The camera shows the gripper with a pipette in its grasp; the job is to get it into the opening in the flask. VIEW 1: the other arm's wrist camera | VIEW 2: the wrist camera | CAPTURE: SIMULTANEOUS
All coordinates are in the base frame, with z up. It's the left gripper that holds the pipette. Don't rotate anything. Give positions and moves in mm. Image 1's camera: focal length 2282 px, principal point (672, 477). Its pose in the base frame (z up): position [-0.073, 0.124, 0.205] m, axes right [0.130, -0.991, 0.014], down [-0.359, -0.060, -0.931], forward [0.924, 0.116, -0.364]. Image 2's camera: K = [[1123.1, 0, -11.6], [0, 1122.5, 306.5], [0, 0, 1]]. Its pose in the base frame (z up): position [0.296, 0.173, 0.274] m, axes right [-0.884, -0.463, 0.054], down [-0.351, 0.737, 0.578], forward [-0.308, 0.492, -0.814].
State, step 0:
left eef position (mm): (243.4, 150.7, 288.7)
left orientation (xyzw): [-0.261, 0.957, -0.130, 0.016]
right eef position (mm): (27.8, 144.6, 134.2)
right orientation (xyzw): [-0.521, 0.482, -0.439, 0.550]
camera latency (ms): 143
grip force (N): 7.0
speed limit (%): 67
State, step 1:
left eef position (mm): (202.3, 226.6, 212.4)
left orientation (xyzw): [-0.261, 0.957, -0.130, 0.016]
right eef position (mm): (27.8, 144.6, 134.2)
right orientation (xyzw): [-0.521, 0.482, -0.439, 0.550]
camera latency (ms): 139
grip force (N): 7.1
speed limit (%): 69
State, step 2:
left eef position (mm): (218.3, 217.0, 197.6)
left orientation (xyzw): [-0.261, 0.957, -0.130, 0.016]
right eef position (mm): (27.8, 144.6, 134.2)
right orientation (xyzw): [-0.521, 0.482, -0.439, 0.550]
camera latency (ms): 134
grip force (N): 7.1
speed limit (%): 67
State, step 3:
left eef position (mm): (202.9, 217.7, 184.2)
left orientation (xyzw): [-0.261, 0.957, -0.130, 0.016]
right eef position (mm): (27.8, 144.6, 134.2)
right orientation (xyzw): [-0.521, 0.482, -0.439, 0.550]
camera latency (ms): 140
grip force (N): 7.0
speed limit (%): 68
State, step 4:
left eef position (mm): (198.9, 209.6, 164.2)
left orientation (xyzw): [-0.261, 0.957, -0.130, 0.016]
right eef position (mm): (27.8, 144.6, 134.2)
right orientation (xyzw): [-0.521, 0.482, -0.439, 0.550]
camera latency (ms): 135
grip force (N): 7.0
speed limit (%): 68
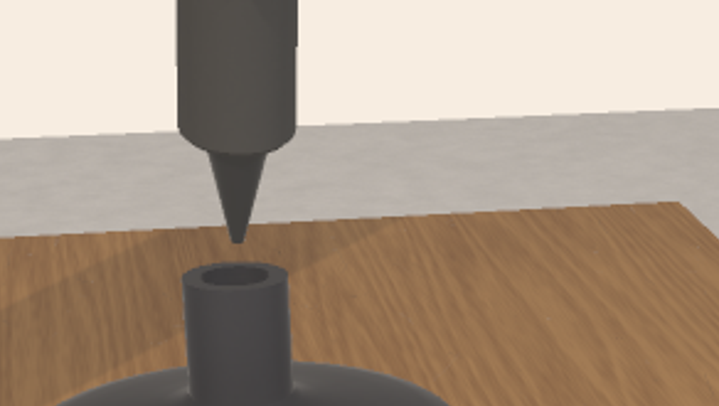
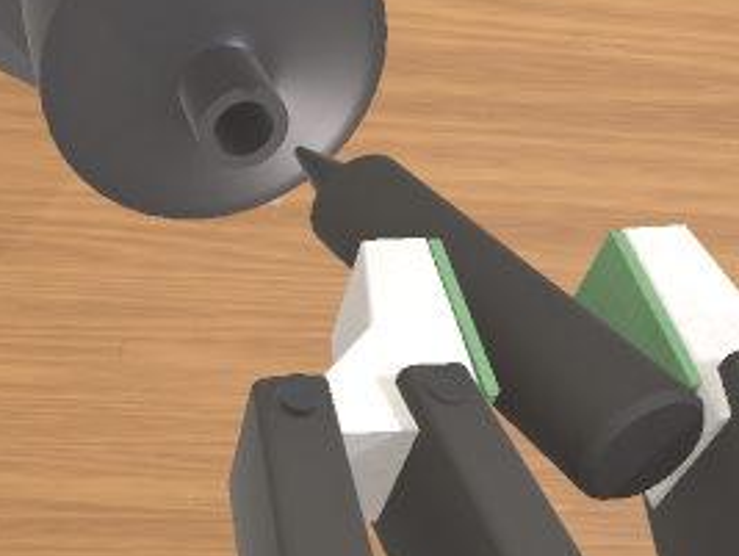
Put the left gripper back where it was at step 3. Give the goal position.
(202.9, 217.7, 184.2)
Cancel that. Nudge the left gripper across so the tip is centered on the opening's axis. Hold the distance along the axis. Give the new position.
(205.3, 212.4, 164.2)
